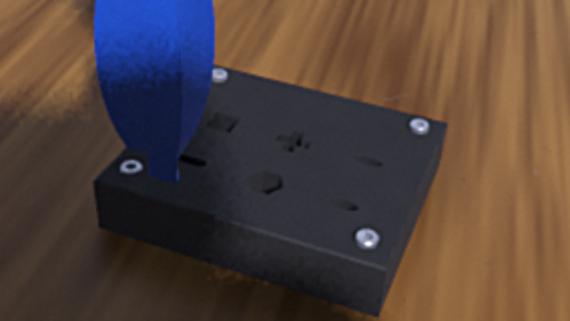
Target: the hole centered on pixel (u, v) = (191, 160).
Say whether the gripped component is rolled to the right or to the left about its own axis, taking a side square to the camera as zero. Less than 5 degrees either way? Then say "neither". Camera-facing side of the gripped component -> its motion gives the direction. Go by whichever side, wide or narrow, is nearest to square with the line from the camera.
Left
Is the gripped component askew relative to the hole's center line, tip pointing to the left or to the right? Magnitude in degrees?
0.8 degrees left
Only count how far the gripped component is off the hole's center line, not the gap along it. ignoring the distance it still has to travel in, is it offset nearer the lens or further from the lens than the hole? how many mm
nearer the lens, 10.9 mm
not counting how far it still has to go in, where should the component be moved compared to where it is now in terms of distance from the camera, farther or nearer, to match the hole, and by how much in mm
farther, 10.9 mm
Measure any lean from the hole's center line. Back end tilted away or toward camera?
toward
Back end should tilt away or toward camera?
away
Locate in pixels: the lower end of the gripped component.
[163, 177]
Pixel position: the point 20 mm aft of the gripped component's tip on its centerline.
[159, 97]
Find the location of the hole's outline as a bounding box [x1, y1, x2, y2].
[175, 154, 206, 166]
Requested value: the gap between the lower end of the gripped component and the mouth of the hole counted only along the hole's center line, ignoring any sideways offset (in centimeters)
0.46
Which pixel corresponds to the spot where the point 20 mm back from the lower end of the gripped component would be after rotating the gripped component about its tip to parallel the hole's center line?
[157, 87]
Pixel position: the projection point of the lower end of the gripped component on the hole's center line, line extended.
[190, 142]
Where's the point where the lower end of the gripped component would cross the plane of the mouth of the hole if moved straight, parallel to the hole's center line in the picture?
[164, 196]
